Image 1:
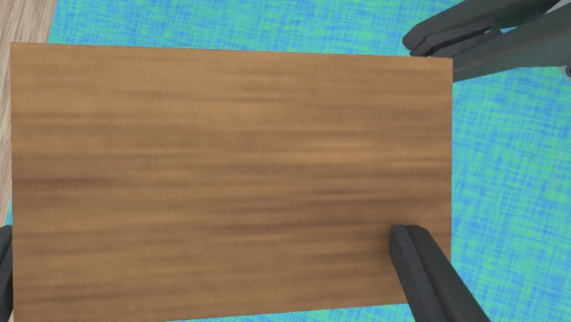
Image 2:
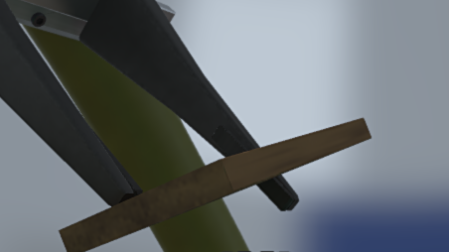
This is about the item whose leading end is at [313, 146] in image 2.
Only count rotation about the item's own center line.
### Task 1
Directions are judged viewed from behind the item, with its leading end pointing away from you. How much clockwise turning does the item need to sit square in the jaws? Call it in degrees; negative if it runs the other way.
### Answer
-14
